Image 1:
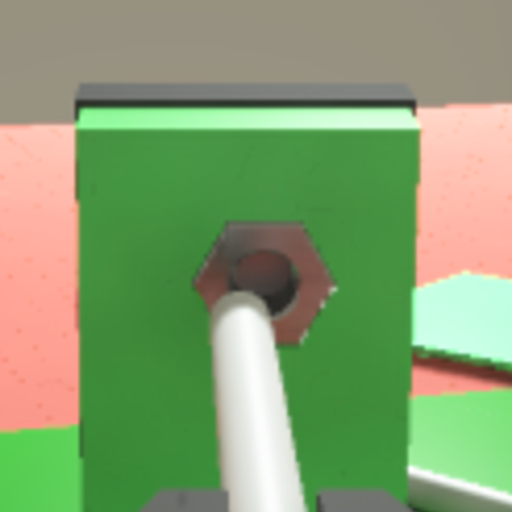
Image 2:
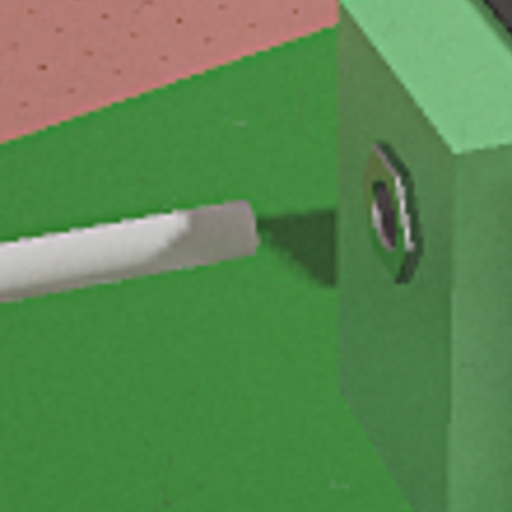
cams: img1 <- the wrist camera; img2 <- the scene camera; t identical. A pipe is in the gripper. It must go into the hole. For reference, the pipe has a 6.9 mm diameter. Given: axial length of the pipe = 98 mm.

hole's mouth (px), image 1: (264, 286)
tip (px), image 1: (239, 320)
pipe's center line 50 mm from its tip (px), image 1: (255, 444)
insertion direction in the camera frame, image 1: [0.01, -0.34, 0.94]
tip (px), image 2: (248, 227)
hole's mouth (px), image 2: (384, 214)
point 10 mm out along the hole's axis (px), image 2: (307, 229)
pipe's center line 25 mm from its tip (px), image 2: (50, 264)
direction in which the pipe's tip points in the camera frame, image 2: [0.90, -0.12, 0.42]
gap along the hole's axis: 16.6 mm
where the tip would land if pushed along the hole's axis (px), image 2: (374, 202)
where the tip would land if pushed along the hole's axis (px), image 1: (237, 287)

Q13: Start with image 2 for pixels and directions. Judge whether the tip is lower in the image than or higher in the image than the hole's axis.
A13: higher

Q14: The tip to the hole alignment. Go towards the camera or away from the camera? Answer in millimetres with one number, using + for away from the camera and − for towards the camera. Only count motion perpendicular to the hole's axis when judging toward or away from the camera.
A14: -2.9

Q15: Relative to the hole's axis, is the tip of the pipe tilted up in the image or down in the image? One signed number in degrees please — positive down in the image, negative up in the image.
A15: 0.6
